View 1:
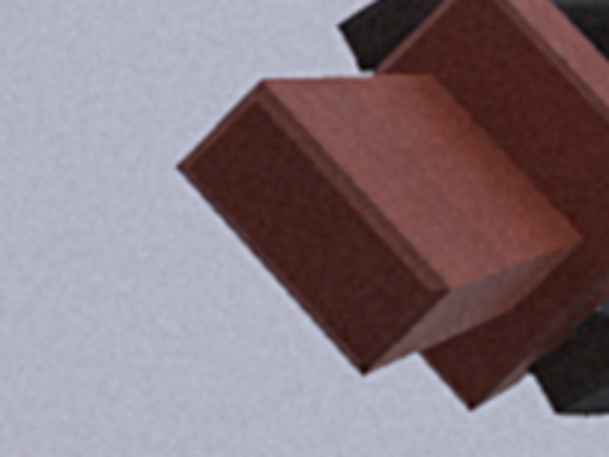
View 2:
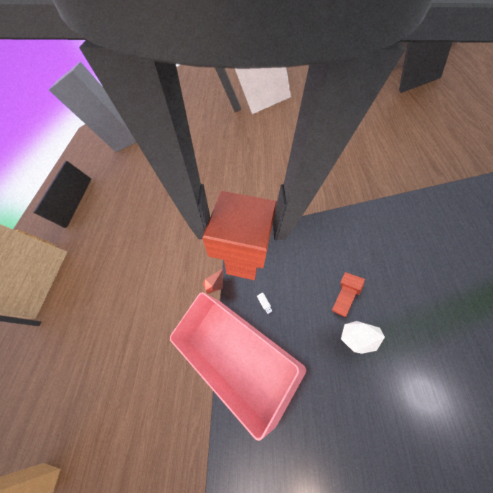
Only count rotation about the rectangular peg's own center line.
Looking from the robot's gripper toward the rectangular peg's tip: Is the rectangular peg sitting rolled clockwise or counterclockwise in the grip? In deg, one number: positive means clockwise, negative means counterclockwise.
13

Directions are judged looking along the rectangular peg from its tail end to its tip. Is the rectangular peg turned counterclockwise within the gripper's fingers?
No

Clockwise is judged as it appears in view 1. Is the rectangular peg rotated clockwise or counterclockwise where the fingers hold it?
Counterclockwise
